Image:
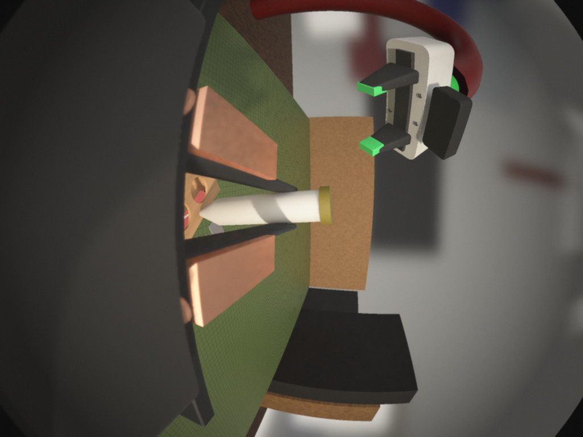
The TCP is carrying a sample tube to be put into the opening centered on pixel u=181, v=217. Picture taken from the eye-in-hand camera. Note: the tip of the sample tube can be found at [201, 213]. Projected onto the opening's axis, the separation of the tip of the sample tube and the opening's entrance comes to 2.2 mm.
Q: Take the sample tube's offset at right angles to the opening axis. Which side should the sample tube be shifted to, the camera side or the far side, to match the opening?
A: The camera side, 18.4 mm.
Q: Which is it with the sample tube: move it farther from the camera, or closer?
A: Move it closer to the camera, 18.4 mm.
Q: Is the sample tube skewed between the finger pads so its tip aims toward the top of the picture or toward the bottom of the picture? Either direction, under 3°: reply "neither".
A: down
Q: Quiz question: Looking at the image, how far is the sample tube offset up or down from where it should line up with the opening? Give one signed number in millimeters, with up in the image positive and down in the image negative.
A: +3.2 mm
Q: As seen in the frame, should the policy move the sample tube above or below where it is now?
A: Below
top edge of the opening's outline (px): [181, 202]
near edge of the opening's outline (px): [170, 217]
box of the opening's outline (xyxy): [170, 202, 190, 232]
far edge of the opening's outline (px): [190, 217]
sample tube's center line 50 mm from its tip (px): [267, 208]
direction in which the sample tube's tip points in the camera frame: [-0.96, 0.04, 0.26]
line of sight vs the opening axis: 46°
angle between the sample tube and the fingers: 90°
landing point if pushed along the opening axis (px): [199, 213]
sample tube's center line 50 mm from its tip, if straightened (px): [267, 215]
